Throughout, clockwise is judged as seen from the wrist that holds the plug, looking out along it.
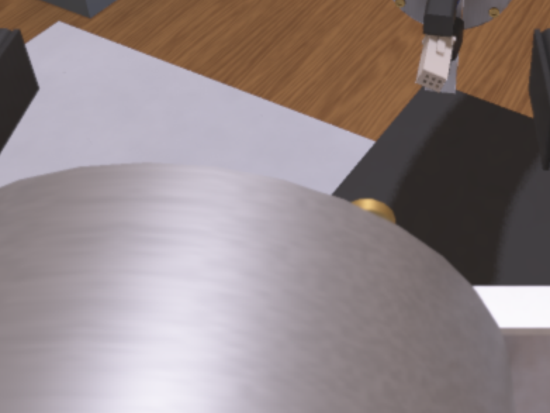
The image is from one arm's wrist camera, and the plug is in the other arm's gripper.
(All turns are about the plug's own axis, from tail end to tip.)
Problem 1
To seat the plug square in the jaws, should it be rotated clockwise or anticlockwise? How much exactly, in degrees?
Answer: 20 deg clockwise
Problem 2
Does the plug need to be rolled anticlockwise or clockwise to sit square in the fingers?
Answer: clockwise
